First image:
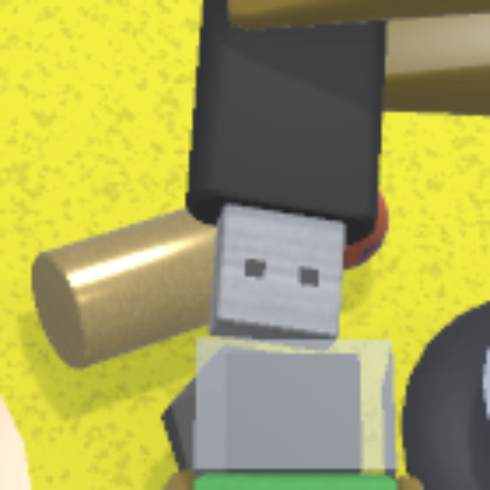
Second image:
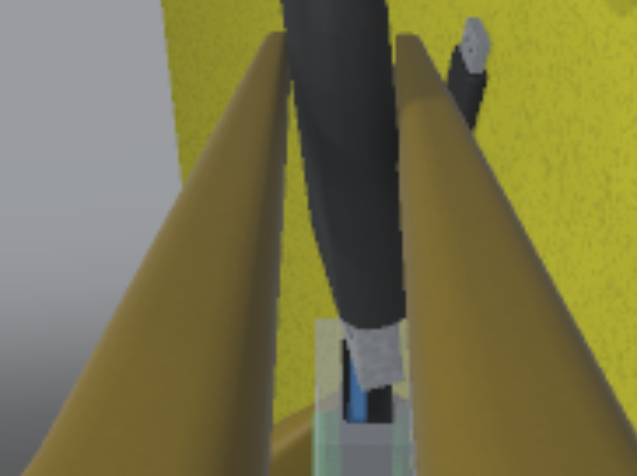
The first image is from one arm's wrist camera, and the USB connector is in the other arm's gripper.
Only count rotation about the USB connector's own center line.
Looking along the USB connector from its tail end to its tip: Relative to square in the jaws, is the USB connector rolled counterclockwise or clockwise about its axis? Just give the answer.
counterclockwise
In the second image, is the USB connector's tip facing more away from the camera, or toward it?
away
